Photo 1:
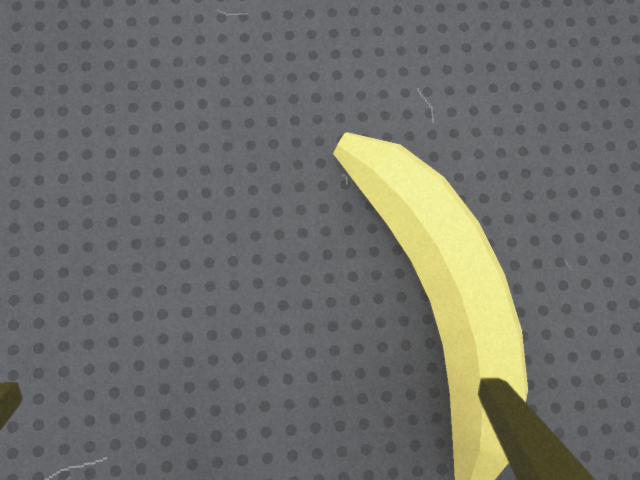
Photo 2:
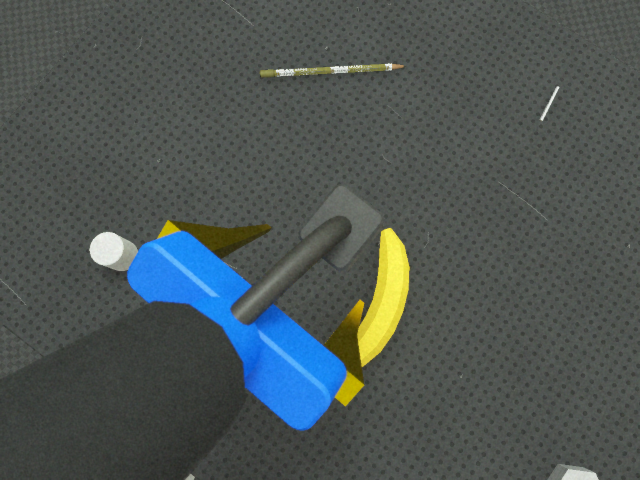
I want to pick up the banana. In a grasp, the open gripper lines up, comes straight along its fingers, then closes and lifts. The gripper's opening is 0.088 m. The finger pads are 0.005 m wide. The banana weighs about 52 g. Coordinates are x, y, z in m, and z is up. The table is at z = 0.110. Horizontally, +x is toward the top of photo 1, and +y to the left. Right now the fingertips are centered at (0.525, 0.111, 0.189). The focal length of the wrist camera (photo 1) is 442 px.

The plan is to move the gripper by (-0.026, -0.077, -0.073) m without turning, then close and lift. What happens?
It's held firmly, and lifts cleanly.

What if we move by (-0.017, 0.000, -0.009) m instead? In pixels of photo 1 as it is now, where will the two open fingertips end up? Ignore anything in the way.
(43, 463) and (465, 456)

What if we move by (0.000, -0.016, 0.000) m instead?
(105, 389) and (558, 385)
